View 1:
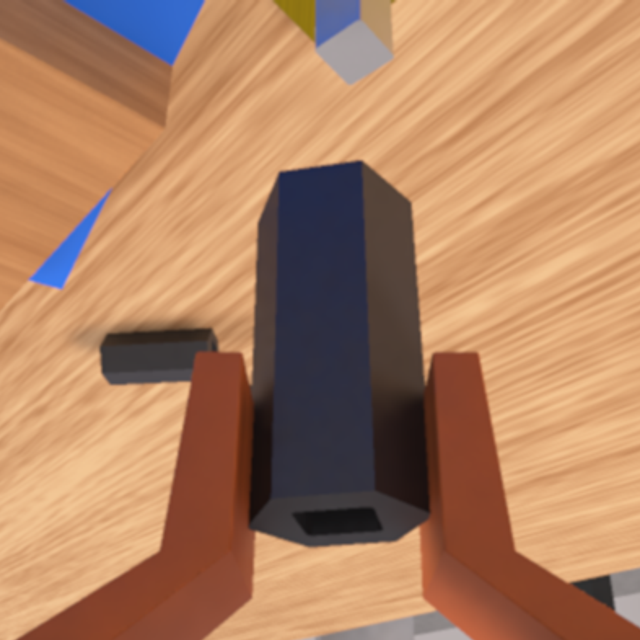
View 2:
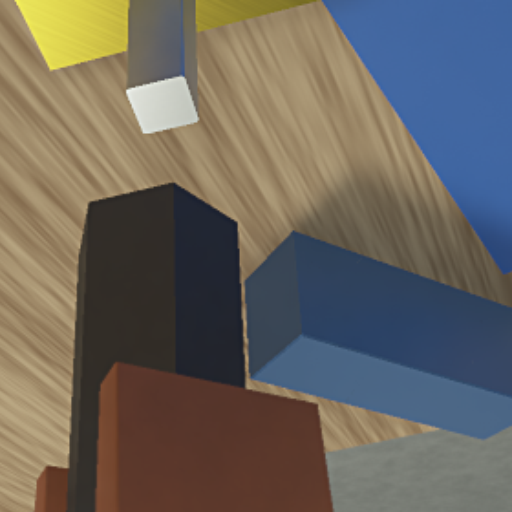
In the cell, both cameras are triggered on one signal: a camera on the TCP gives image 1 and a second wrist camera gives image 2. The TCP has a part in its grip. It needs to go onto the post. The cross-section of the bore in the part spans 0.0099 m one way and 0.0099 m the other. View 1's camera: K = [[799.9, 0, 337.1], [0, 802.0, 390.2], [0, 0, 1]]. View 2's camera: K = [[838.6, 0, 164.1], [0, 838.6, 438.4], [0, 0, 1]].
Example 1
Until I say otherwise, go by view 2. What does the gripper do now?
Roll the part 28° counterclockwise, as seen from its back end. Shift the part 1 mm right and 4 mm to the far side. Then guide it straight on.
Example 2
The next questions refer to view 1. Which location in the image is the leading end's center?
[333, 210]
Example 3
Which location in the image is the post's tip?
[354, 53]
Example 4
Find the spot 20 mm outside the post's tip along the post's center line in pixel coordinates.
[356, 147]
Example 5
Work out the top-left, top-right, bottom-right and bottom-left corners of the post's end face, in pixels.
[313, 50], [360, 18], [395, 57], [349, 86]
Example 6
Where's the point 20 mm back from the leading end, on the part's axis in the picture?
[335, 326]
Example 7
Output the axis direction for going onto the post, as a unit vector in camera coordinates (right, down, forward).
[0.00, -0.90, 0.45]
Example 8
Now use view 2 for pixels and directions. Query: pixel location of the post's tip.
[163, 106]
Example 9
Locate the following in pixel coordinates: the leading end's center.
[155, 238]
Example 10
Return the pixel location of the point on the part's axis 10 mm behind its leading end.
[155, 298]
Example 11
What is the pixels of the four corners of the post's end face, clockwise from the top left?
[125, 89], [183, 75], [199, 121], [143, 134]
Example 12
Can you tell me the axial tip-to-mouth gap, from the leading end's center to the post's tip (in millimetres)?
30
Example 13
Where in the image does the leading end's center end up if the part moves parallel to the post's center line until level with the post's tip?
[156, 84]
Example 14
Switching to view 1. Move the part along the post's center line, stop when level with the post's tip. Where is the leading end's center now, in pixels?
[333, 66]
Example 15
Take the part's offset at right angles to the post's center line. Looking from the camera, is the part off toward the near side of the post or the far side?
Far side
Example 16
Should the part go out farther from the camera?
No
